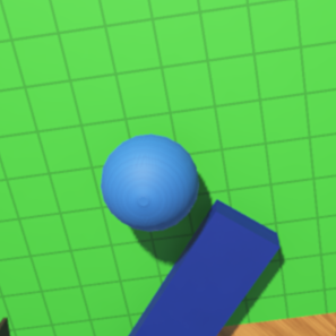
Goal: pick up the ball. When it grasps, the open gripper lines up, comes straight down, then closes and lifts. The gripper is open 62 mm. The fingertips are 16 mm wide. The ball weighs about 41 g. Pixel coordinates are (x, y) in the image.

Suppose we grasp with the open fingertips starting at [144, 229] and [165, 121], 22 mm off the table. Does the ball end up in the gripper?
Yes.
